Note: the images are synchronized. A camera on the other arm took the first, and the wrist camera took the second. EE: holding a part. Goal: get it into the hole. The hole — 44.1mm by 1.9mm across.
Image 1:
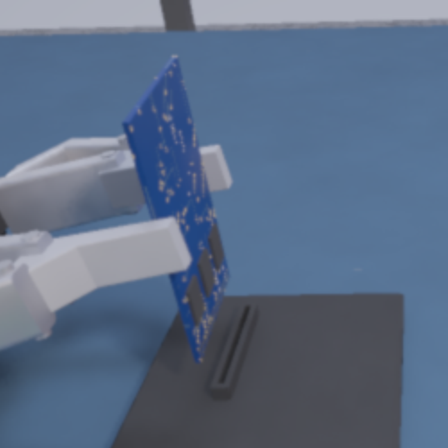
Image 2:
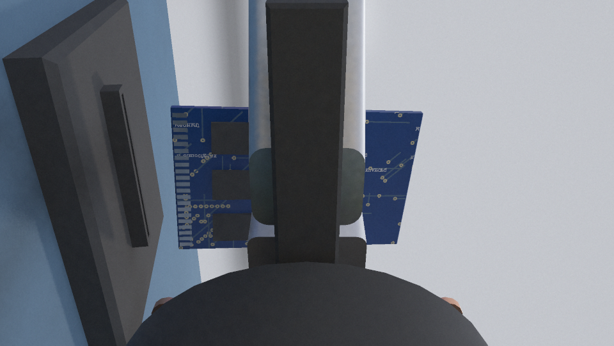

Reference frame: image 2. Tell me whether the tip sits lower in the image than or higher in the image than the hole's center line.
lower

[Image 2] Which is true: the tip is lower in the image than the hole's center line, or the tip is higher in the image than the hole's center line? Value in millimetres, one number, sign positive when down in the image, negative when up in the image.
3.9
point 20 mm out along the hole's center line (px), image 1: (223, 285)
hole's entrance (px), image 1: (235, 341)

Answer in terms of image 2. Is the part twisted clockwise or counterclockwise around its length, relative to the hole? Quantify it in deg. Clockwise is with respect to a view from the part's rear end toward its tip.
0.0°
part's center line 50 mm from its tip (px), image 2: (352, 182)
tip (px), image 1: (214, 316)
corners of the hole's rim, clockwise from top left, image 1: (245, 305), (251, 305), (223, 383), (217, 383)

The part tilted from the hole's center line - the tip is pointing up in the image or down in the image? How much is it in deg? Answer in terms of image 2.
up, 4.0°

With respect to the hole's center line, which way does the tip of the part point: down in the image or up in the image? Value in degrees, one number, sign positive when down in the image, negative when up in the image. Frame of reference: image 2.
-4.0

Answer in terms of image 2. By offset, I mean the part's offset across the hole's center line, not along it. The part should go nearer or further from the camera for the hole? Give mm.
Further, 2.8 mm.

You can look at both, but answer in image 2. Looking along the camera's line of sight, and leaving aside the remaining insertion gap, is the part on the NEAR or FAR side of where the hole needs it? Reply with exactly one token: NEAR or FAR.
NEAR
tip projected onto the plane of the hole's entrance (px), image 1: (220, 345)
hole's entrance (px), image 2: (136, 170)

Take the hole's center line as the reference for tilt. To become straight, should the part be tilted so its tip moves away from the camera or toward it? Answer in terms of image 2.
It should be tilted so its tip moves away from the camera.

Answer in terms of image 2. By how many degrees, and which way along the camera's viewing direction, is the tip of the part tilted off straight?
1.6° toward the camera
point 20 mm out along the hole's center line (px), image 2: (210, 166)
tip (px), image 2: (175, 182)
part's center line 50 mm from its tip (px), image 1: (170, 156)
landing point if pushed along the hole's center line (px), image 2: (135, 185)
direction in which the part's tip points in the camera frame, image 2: [-0.99, 0.00, -0.16]

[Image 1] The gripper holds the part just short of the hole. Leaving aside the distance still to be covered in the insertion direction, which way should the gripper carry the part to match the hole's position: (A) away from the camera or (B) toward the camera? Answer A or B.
A

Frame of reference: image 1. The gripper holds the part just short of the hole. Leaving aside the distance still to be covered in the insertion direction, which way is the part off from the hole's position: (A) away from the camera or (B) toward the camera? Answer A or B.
B

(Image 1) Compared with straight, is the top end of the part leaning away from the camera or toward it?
Toward

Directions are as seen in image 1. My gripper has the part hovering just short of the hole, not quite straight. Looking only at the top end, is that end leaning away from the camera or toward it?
Toward the camera.
